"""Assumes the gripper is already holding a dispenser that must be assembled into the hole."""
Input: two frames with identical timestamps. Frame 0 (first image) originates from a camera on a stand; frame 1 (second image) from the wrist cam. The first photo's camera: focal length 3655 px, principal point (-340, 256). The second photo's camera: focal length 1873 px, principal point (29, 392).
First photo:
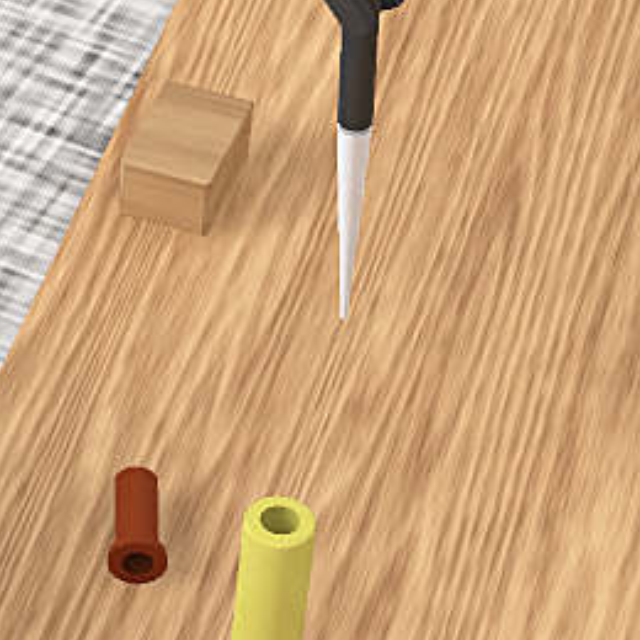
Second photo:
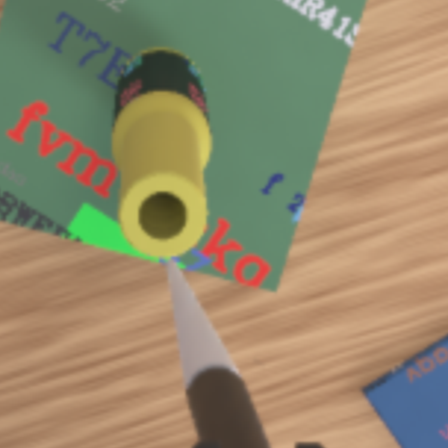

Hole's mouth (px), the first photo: (280, 520)
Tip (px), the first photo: (344, 316)
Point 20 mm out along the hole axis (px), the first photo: (290, 433)
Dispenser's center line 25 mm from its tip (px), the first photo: (350, 201)
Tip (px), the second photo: (170, 263)
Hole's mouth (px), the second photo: (162, 215)
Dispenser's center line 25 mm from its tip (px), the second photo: (196, 335)
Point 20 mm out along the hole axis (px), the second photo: (163, 255)
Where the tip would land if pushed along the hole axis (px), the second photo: (167, 162)
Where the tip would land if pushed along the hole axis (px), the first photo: (316, 541)

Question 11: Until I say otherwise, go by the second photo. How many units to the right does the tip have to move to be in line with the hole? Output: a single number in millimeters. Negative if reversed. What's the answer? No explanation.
-0.4

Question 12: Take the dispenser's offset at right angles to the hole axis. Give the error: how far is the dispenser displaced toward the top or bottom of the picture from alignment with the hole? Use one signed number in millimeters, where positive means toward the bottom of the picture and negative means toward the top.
-7.3 mm

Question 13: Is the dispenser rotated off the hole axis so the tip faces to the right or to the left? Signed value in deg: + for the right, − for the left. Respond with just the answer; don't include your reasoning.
-5

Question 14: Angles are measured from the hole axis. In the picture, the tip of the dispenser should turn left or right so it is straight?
right

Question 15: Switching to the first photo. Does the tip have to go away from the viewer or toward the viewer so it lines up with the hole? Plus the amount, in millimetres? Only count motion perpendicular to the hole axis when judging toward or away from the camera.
3.9 mm away

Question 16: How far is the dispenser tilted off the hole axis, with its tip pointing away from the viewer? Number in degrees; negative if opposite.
4
